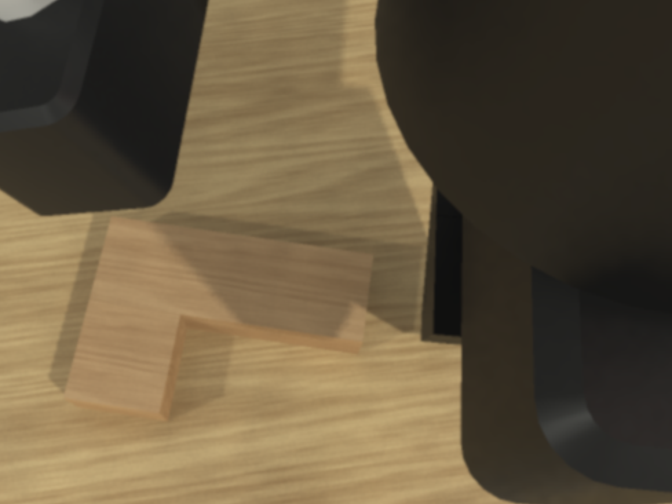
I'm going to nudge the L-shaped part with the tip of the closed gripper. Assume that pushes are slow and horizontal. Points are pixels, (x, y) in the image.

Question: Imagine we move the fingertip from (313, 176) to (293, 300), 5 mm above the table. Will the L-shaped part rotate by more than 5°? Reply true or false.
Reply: true

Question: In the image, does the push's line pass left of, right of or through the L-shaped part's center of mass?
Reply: Right of it

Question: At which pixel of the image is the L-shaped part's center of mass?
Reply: (207, 305)

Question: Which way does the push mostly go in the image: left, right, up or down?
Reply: down
